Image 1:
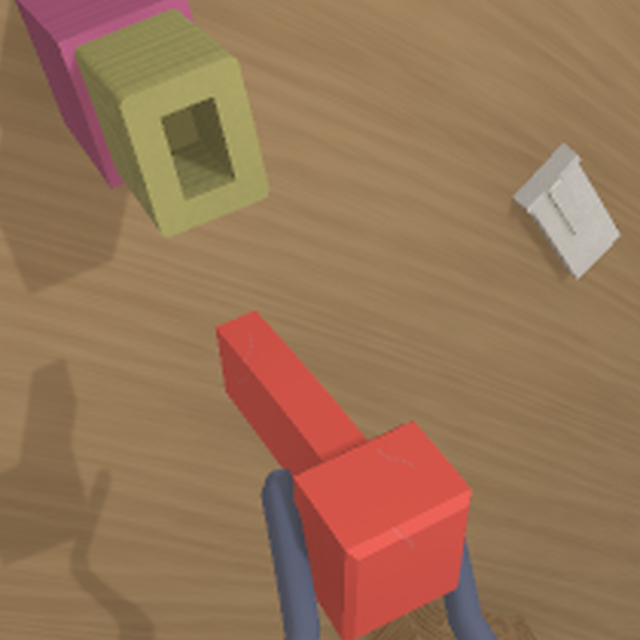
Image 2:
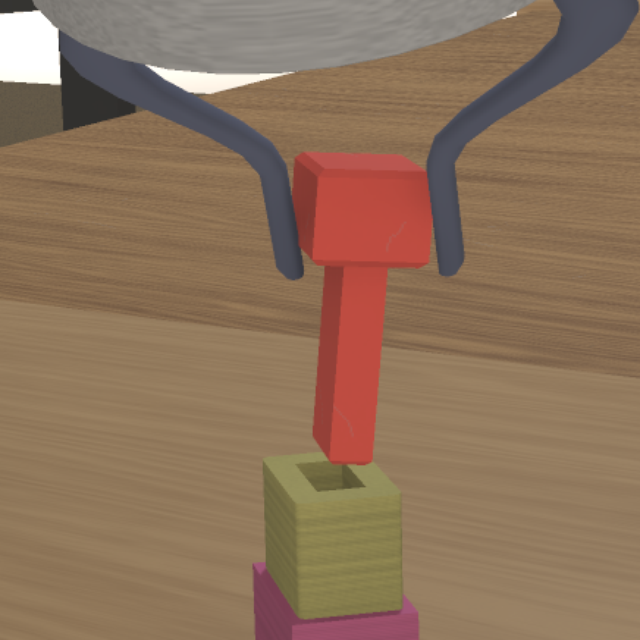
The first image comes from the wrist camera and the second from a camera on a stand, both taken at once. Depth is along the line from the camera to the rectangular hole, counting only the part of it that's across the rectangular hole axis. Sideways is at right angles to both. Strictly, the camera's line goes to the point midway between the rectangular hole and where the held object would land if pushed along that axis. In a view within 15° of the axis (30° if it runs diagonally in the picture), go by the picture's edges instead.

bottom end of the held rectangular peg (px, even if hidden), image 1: [237, 349]
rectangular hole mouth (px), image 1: [199, 149]
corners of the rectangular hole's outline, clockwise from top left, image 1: [159, 117], [213, 96], [235, 180], [184, 201]
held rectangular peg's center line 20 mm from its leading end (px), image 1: [314, 443]
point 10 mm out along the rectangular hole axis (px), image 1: [231, 186]
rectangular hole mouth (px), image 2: [329, 475]
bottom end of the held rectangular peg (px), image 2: [341, 453]
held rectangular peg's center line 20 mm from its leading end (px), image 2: [351, 316]
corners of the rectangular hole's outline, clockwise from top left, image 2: [294, 463], [342, 459], [366, 487], [317, 491]
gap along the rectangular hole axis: 11.8 mm
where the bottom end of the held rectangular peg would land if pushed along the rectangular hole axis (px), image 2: [343, 531]
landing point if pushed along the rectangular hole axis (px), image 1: [205, 299]
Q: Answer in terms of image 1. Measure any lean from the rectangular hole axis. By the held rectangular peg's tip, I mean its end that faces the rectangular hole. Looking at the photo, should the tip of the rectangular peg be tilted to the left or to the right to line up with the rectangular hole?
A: To the right.
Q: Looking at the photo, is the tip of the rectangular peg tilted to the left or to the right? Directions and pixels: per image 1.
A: To the left.
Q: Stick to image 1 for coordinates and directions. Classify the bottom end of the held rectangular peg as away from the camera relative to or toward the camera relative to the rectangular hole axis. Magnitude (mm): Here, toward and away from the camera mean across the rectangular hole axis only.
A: 20.3 mm away
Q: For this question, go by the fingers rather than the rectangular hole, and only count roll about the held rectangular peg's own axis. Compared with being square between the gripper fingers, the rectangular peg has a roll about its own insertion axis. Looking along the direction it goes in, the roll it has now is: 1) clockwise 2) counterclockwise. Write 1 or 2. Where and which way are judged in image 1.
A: 2
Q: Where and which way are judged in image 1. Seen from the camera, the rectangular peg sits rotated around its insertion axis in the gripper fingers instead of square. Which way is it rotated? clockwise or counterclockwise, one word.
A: counterclockwise
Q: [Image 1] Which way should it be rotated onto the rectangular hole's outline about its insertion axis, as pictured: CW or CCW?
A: CCW
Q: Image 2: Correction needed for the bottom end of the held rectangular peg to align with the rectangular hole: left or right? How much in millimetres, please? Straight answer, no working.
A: 1.7 mm left
